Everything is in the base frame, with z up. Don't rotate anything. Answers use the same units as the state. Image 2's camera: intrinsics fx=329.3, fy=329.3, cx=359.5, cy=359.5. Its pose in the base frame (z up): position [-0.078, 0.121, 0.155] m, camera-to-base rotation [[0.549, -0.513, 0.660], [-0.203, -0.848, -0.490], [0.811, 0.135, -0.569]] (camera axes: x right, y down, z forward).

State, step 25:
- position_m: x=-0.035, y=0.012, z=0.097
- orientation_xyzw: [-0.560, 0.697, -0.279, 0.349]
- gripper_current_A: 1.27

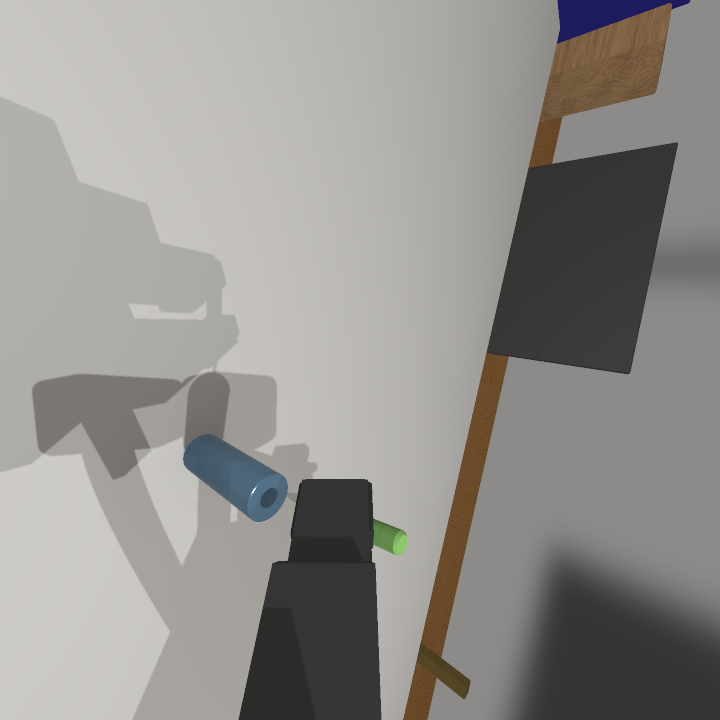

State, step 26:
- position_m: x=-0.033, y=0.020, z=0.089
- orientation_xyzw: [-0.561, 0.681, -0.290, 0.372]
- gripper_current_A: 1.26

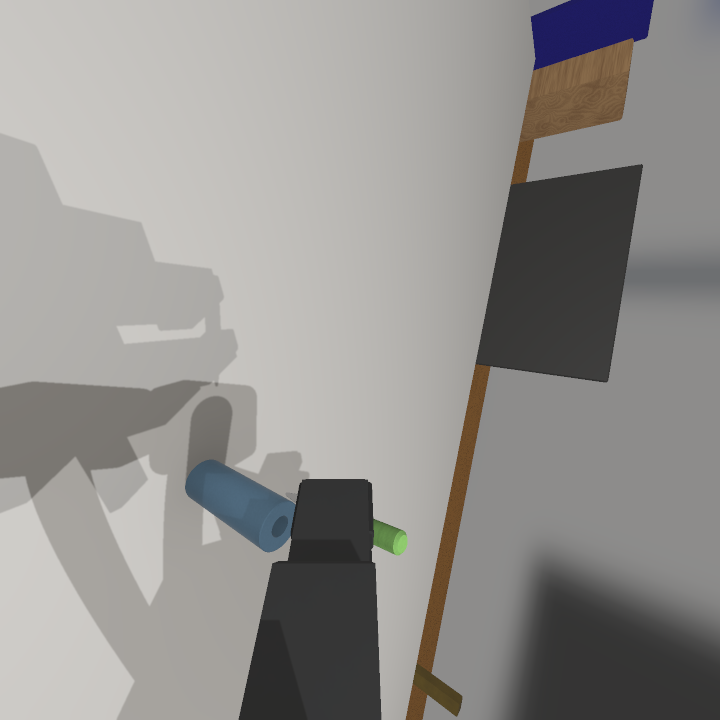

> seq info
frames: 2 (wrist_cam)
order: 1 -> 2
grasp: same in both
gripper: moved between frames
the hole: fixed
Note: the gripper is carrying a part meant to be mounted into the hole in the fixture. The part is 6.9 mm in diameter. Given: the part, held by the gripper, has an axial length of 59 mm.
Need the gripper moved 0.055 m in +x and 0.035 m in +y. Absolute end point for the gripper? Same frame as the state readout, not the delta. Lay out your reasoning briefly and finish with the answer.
Now at x=-0.033, y=0.020, z=0.089
Move by x=0.055, y=0.035, z=0.000
x: -0.033 + 0.055 = 0.022
y: 0.020 + 0.035 = 0.055
z: 0.089 + 0.000 = 0.089
=> x=0.022, y=0.055, z=0.089
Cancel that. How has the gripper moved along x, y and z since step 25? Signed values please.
x=0.002, y=0.008, z=-0.008
